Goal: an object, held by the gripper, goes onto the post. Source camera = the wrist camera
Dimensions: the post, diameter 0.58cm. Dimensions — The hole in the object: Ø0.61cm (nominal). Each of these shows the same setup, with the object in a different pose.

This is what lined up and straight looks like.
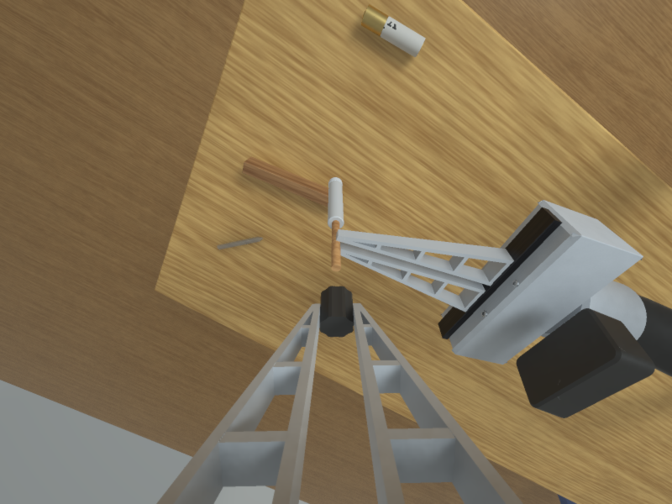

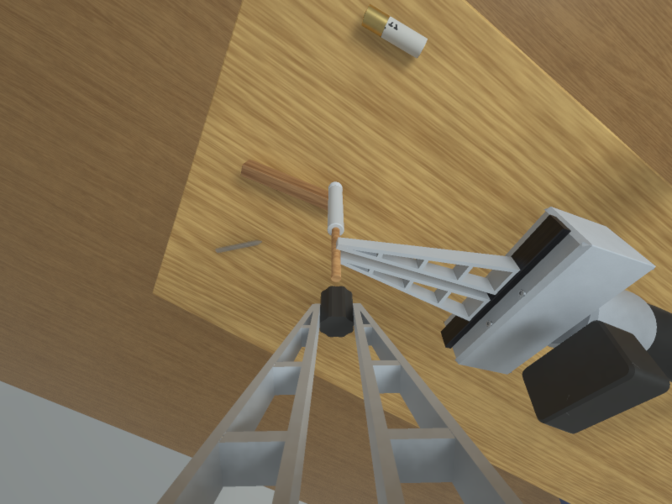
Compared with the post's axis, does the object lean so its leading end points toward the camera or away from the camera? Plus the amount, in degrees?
0°
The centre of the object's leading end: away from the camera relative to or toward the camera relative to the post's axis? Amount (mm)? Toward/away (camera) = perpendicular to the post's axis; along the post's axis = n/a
0.0 mm
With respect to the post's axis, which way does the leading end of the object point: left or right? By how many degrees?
0°
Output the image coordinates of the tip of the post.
[336, 278]
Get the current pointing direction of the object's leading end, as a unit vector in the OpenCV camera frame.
[-0.02, -0.64, 0.77]

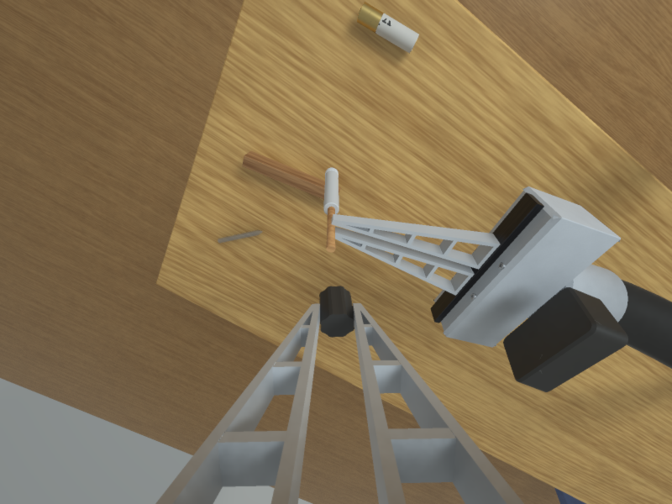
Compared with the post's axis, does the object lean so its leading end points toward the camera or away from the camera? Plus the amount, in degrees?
Away, 4°
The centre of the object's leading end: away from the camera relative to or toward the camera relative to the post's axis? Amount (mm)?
Away, 2.9 mm
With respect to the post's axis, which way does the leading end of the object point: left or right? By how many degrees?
Left, 4°
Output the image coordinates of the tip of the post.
[330, 249]
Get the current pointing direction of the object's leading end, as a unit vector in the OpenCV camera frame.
[-0.08, -0.57, 0.81]

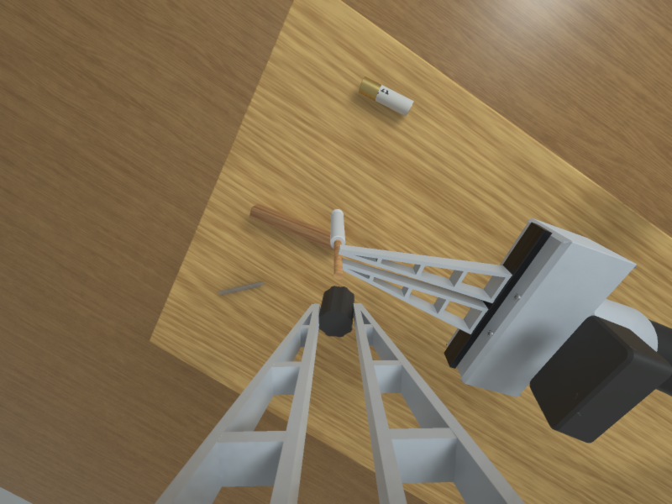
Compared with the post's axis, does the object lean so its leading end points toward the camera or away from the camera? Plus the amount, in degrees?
Toward, 4°
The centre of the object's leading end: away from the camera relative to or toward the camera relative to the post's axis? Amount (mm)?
Away, 0.1 mm
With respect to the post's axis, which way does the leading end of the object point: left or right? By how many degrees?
Right, 6°
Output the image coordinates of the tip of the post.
[338, 275]
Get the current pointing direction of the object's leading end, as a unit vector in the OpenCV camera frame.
[0.09, -0.50, 0.86]
